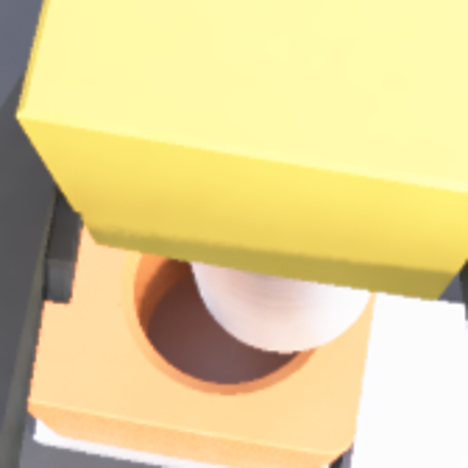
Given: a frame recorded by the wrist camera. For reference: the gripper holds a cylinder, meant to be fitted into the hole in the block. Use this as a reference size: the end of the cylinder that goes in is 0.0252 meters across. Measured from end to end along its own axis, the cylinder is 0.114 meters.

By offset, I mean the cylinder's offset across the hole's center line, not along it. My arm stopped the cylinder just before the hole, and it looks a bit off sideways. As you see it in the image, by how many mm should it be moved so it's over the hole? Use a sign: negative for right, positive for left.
+7.6 mm
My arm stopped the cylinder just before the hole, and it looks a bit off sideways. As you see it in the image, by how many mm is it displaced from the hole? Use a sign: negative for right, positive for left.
-7.6 mm
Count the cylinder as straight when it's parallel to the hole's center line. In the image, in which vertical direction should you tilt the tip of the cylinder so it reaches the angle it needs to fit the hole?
Down
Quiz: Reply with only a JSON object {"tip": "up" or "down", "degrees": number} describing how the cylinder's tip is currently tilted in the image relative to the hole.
{"tip": "up", "degrees": 2}
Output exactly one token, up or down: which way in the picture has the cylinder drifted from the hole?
down
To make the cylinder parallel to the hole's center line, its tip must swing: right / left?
Left
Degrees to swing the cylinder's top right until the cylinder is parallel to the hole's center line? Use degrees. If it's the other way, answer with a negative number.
3
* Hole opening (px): (227, 288)
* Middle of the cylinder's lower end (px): (285, 263)
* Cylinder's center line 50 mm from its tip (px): (289, 177)
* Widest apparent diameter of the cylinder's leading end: 179 px
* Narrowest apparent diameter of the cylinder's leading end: 174 px
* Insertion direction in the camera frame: [-0.07, 0.35, 0.94]
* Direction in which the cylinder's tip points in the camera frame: [-0.03, 0.31, 0.95]
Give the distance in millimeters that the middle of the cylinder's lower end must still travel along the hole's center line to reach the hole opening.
Can't tell exactly when looking along the axis: about 25 to 49 mm. A side view would help.
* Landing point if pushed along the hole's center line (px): (274, 302)
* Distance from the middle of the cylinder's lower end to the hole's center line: 7.9 mm
